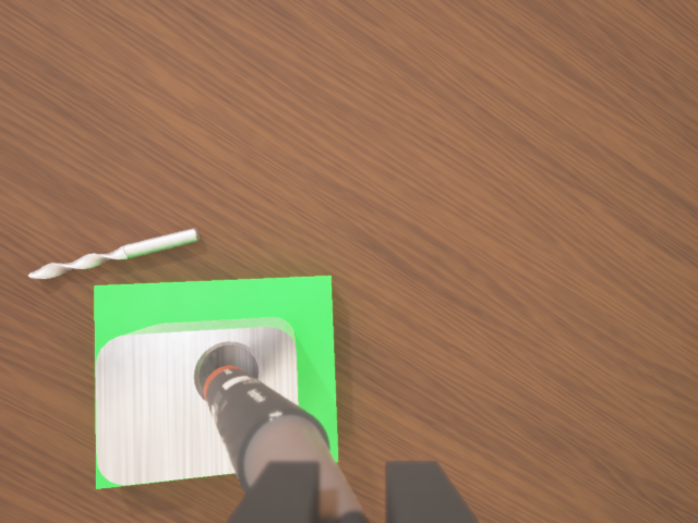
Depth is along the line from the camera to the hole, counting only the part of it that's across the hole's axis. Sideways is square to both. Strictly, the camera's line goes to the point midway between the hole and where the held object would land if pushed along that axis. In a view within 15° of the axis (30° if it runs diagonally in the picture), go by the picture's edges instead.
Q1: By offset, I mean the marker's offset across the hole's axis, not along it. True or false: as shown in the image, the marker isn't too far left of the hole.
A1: True
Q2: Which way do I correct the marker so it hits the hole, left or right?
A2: left
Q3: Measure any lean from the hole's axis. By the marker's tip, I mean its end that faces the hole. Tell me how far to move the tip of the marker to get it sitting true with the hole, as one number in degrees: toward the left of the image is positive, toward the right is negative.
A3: -9°
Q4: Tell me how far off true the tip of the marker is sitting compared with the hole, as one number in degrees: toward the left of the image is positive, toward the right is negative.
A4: 9°
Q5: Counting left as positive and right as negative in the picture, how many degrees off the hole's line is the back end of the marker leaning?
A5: -9°
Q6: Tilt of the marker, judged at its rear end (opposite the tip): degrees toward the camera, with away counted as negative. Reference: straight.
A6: 12°
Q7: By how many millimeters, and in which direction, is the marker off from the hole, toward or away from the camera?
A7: 4.0 mm away from the camera
